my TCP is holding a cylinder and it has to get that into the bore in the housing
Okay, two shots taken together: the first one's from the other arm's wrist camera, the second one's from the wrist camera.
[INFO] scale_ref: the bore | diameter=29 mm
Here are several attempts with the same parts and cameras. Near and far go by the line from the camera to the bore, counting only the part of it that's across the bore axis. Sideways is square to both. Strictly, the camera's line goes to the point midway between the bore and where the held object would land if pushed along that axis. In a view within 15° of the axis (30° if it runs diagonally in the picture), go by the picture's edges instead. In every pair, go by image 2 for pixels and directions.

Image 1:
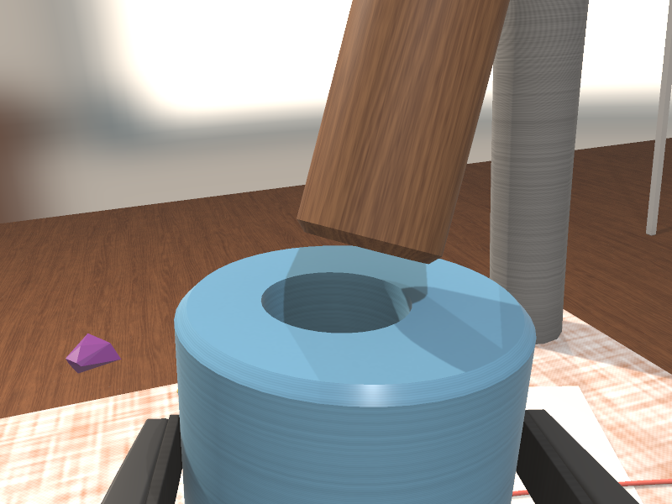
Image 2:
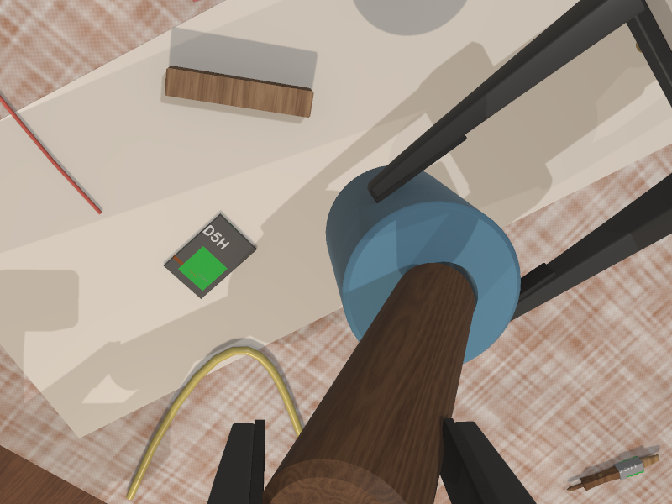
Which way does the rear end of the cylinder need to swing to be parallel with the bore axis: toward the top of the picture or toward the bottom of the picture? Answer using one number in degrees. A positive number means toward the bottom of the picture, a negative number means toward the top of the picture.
+3
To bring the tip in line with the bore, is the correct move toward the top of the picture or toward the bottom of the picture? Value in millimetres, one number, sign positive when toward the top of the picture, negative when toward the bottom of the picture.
-3.4

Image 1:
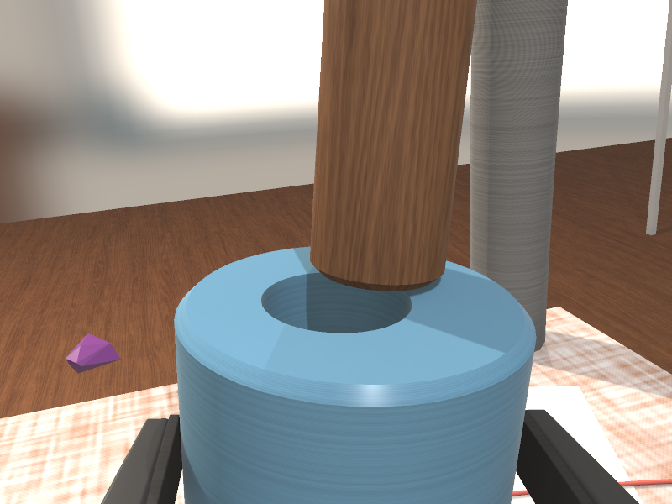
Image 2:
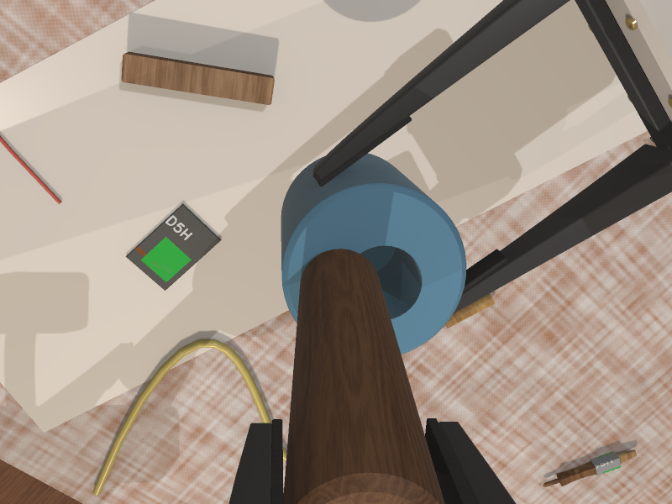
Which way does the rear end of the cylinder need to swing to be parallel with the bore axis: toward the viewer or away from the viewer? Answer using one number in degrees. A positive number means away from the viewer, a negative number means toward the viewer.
+1
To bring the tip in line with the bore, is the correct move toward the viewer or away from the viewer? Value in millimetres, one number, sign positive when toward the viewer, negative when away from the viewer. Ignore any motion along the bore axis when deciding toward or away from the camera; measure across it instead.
-5.8
